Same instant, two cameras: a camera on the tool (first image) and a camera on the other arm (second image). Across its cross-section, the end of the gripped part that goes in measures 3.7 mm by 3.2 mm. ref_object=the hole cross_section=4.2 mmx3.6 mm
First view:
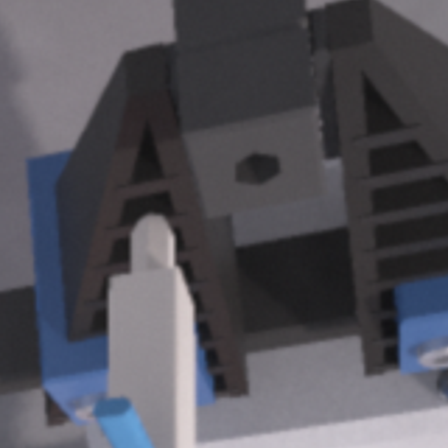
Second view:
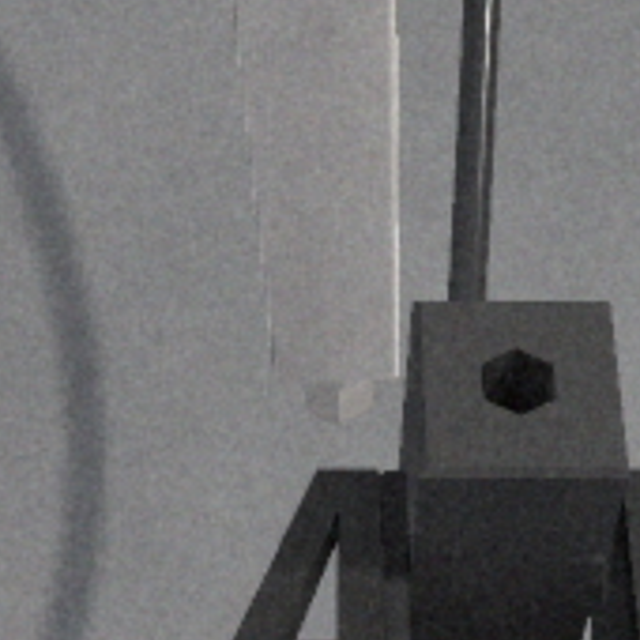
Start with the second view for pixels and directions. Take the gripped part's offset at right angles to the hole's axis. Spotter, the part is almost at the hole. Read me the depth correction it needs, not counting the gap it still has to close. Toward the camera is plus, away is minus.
-3.5 mm
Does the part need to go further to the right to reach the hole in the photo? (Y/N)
Y
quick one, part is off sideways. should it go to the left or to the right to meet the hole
to the right
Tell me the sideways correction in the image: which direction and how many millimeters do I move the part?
Right, 8.6 mm
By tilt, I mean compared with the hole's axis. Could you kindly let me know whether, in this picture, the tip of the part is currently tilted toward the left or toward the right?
The tip is tilted toward the right.
